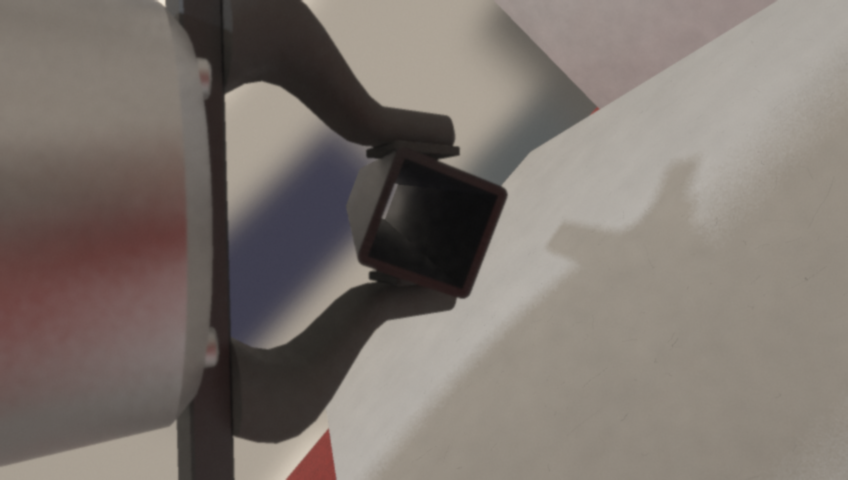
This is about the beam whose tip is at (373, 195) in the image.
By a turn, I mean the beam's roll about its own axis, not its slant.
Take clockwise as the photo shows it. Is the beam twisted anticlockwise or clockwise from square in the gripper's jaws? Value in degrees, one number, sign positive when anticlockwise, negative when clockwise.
-21
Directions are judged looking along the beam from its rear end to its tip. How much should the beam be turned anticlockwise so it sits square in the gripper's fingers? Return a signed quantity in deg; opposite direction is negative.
21
